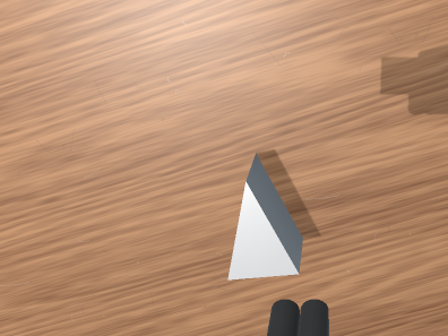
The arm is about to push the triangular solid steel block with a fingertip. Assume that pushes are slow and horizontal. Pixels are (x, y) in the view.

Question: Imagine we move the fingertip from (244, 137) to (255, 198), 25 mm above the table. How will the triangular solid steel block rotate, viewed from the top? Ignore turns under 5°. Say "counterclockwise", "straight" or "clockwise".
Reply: straight

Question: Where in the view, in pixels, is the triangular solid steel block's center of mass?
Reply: (262, 229)

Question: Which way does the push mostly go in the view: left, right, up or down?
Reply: down
